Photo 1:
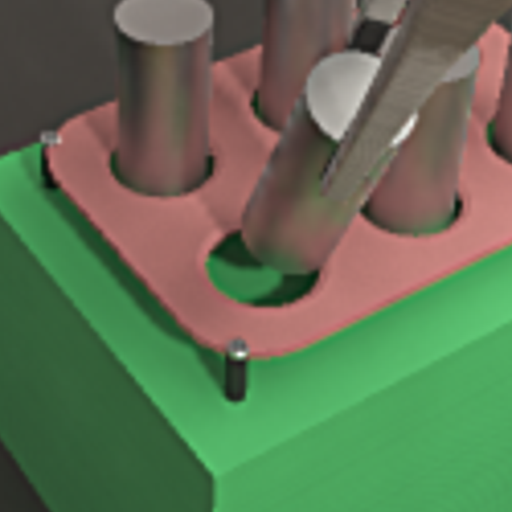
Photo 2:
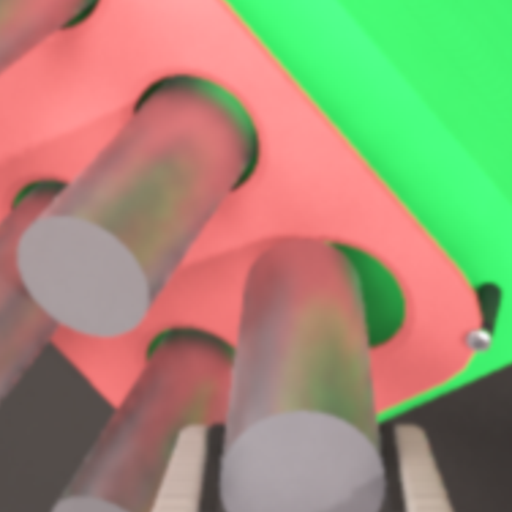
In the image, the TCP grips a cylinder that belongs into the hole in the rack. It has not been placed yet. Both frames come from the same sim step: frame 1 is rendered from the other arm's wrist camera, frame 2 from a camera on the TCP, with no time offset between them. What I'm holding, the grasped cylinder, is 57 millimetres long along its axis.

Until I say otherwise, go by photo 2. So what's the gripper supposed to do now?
Tilt the cylinder's back end 12° to the left and 19° further from the camera, pivoting on its tip. Move the cylinder 0.7 cm to the right and 0.3 cm further from the camera. Then slide it straight in.
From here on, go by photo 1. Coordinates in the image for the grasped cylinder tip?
[288, 229]
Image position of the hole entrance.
[263, 262]
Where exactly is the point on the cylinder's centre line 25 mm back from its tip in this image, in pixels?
[317, 177]
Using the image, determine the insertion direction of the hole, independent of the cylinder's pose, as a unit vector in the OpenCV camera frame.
[-0.02, 0.79, 0.61]
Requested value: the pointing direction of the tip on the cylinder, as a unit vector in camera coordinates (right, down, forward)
[-0.19, 0.53, 0.83]
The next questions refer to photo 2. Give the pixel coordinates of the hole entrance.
[339, 300]
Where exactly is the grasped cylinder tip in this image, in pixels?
[302, 294]
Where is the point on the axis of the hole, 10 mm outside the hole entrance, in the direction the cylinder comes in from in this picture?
[324, 334]
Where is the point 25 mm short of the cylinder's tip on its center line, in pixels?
[302, 362]
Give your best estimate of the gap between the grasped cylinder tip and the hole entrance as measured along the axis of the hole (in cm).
0.6
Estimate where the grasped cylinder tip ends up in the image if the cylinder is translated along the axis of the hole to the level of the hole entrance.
[311, 275]
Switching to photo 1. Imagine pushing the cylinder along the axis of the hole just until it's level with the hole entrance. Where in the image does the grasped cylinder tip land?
[287, 248]
